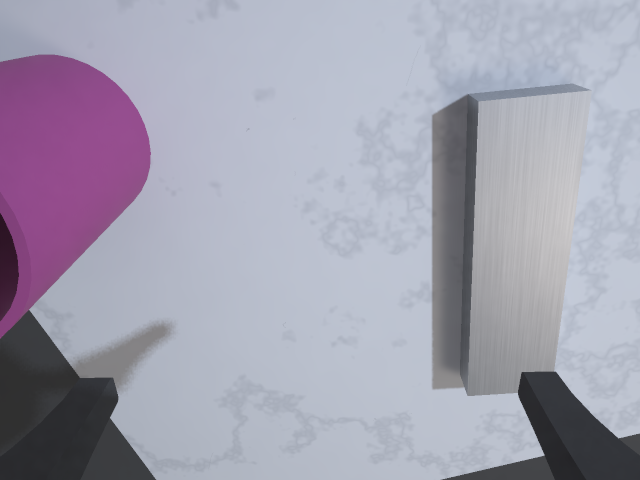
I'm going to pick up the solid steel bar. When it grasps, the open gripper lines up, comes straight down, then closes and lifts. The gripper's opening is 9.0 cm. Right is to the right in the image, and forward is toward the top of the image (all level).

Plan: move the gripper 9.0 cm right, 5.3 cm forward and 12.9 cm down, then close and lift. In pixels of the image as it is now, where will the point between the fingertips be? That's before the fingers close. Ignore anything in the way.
(545, 64)

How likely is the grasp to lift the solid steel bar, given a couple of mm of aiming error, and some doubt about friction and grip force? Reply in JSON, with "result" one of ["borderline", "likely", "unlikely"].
{"result": "unlikely"}

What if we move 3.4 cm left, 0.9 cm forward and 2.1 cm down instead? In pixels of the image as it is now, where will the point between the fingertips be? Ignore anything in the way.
(184, 297)

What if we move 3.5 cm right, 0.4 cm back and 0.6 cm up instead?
(478, 419)
